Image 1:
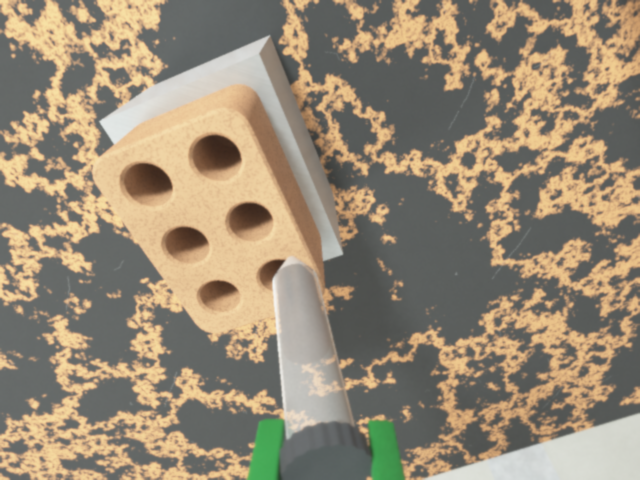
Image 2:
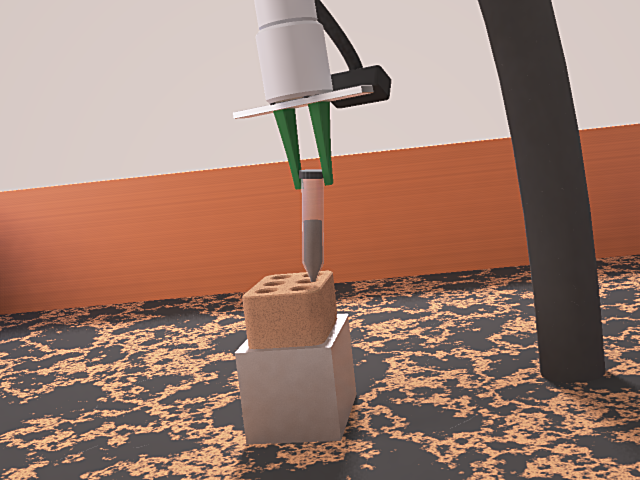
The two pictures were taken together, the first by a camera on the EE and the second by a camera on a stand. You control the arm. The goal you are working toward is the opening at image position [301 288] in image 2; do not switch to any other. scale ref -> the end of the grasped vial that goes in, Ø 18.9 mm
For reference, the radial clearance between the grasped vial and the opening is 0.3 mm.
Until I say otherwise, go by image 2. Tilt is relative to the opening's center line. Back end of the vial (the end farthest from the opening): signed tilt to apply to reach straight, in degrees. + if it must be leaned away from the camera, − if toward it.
3°
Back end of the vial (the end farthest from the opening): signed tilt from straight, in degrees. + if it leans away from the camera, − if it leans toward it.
-3°
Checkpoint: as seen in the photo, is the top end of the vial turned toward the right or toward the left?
right
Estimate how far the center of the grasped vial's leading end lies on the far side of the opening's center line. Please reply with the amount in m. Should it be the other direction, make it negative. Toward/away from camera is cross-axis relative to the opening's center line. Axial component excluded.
0.007
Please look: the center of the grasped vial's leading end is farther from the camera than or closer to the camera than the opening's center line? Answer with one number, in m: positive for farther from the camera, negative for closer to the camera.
0.007
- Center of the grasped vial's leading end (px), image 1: (291, 260)
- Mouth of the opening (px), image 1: (279, 278)
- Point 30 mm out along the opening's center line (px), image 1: (276, 321)
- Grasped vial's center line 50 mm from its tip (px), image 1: (304, 338)
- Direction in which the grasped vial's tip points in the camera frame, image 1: [-0.15, -0.50, 0.85]
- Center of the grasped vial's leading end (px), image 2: (313, 281)
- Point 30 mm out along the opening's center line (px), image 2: (297, 254)
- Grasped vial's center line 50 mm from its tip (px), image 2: (312, 226)
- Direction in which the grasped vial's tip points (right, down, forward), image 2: [0.01, 0.98, 0.17]
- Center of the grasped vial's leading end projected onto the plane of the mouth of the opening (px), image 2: (313, 285)
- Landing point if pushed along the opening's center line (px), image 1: (292, 256)
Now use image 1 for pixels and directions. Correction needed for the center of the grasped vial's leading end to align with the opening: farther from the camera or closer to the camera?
Farther
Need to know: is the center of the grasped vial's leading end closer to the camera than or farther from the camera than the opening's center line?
Closer
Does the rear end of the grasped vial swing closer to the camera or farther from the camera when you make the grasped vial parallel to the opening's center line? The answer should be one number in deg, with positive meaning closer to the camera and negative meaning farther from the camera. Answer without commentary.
-1
